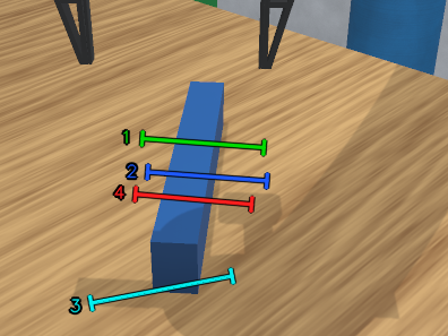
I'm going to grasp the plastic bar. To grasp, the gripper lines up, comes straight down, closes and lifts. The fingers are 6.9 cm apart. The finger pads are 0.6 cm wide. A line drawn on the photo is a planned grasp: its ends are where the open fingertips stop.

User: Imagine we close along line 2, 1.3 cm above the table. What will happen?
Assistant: It's held firmly, and lifts cleanly.
